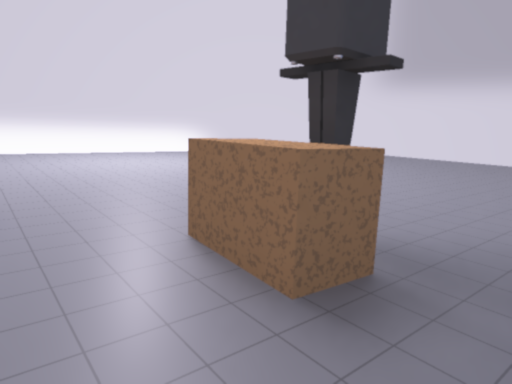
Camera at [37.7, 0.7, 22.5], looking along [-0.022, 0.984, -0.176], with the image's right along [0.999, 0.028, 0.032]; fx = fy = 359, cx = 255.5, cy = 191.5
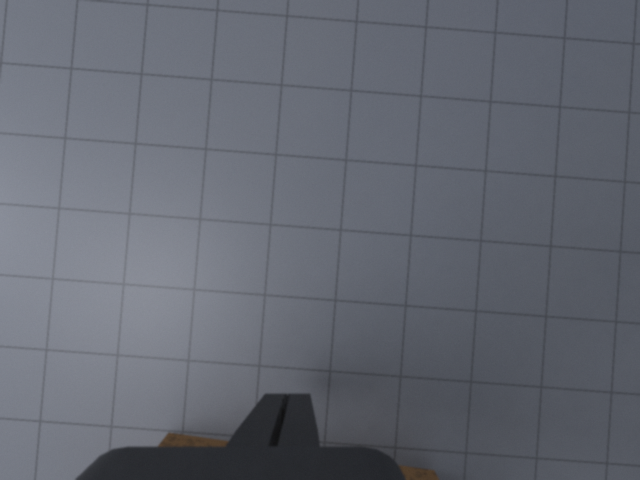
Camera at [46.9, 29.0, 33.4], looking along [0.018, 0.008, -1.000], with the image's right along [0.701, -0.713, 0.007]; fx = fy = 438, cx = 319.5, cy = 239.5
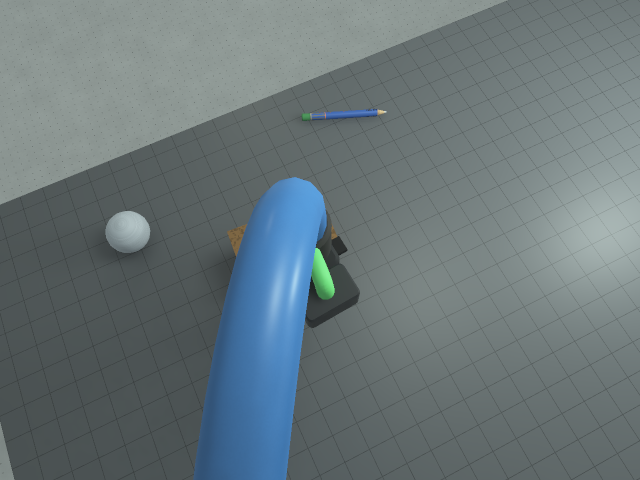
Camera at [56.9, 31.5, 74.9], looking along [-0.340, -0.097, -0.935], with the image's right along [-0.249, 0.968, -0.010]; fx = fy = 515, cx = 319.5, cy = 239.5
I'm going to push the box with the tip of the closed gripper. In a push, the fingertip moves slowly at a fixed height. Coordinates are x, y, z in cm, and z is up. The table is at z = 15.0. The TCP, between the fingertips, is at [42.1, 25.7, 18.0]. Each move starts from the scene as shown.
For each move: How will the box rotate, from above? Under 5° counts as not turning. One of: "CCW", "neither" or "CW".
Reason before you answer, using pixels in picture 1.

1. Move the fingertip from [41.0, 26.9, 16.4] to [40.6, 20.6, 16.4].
Center of mass: [270, 198]
Path: [307, 212] to [312, 237]
Looking along the push, its line passes 2.5 cm left of the center of mass.
Pushing on the left turns it clockwise.
Answer: CW

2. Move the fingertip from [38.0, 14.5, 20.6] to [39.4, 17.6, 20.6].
Center of mass: [270, 198]
Path: [272, 179] to [300, 170]
Looking along the push, its line passes 2.8 cm right of the center of mass.
Pushing on the right turns it counterclockwise.
Answer: CCW

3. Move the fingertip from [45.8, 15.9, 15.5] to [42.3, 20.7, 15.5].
Center of mass: [270, 198]
Path: [440, 293] to [341, 253]
Looking along the push, its line passes 2.7 cm right of the center of mass.
Pushing on the right turns it counterclockwise.
Answer: CCW
